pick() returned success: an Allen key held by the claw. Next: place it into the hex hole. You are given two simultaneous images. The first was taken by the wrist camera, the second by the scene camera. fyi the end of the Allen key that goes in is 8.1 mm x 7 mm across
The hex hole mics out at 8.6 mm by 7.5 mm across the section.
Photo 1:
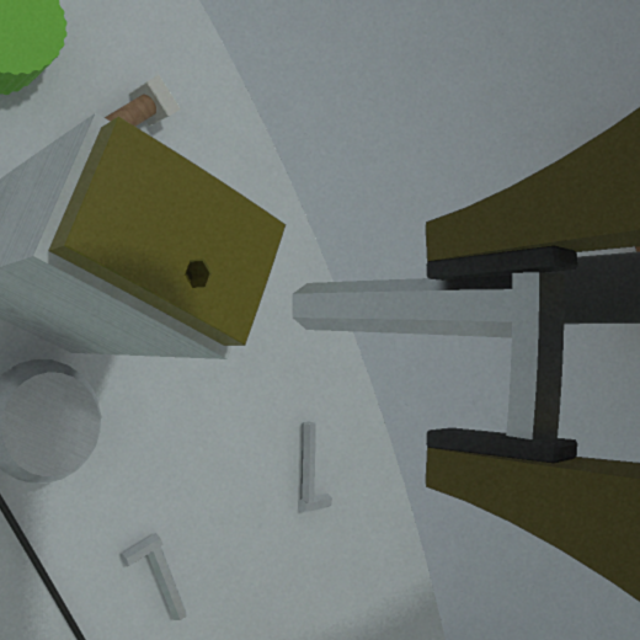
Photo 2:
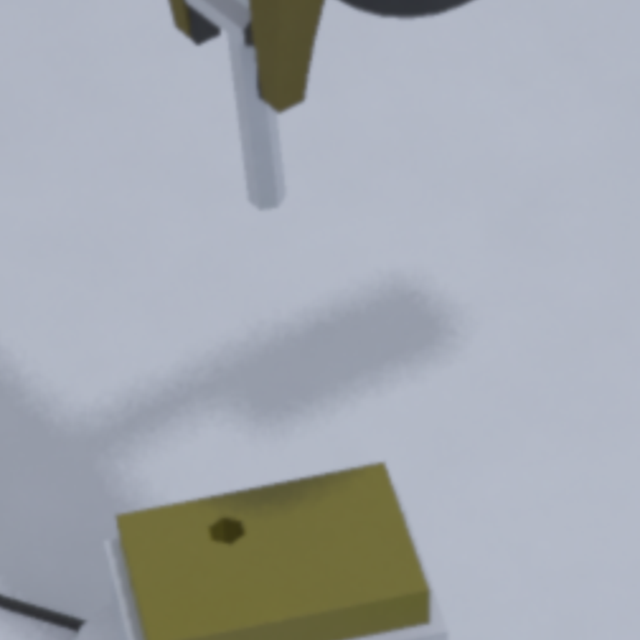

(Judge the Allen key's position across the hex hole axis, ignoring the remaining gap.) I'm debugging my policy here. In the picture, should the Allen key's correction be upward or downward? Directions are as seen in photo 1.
Upward
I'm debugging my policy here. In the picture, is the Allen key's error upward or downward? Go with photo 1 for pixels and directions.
Downward
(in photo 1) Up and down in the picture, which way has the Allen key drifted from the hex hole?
Down
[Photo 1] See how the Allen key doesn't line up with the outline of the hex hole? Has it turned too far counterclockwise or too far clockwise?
counterclockwise
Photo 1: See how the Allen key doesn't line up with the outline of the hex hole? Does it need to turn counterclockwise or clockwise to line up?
clockwise
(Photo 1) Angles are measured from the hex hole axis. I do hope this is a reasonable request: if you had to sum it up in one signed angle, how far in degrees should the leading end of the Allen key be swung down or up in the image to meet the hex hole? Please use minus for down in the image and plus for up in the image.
-2°
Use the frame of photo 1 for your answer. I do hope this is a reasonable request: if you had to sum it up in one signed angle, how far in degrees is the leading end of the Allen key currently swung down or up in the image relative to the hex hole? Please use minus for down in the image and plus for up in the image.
+2°
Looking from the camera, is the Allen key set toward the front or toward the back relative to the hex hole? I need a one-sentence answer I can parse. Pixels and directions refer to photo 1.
It is set toward the front.
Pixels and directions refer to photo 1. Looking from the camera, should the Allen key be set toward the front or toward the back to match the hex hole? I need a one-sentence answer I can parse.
It should be set toward the back.
